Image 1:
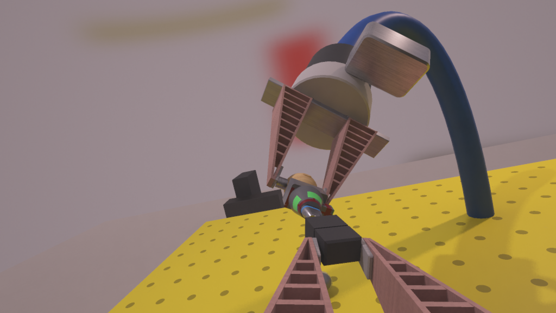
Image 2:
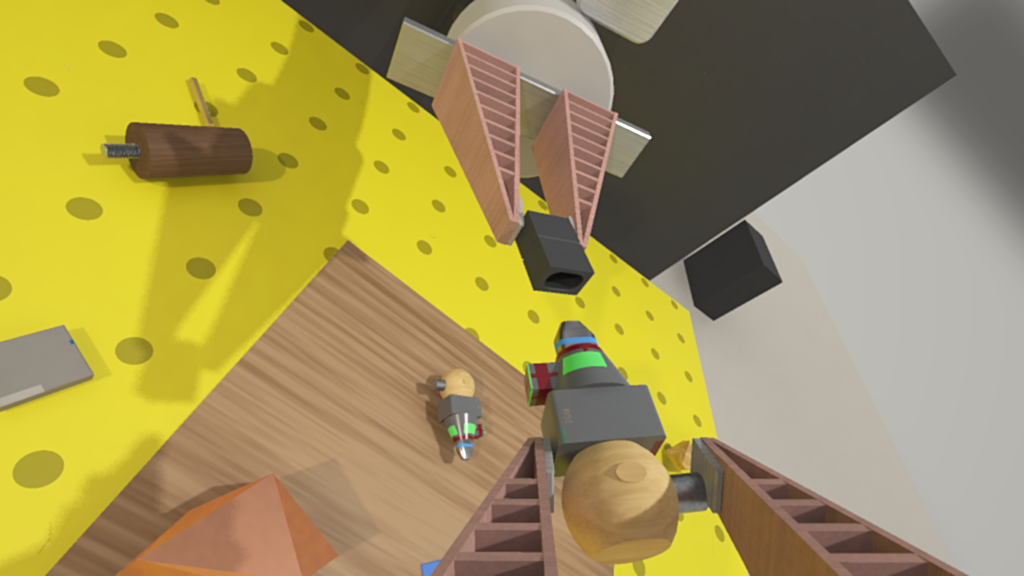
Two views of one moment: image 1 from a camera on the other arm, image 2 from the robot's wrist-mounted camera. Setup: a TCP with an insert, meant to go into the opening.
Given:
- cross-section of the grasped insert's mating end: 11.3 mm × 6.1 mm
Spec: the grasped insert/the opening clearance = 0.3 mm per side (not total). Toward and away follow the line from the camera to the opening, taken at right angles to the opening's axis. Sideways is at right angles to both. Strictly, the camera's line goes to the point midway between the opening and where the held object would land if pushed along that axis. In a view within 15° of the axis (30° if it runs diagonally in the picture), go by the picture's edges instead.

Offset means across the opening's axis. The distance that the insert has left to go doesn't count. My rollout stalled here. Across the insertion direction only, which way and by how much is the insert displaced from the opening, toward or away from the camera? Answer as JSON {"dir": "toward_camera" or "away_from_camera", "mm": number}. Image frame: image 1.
{"dir": "away_from_camera", "mm": 2.9}
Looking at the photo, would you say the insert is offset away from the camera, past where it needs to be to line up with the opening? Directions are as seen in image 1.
Yes
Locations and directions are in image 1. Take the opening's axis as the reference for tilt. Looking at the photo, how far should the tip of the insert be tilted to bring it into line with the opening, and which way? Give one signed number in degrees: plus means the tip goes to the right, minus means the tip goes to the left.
8°
